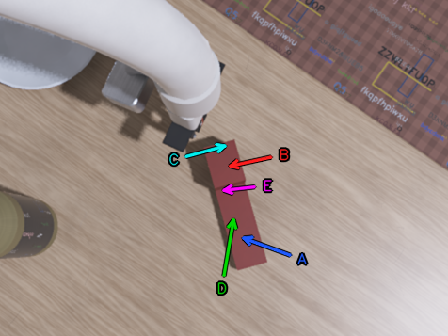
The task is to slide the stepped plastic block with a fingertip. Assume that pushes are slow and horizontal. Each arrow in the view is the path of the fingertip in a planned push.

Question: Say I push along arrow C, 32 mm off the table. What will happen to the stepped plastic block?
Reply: It slides, and turns clockwise by about 20° (seen from above).
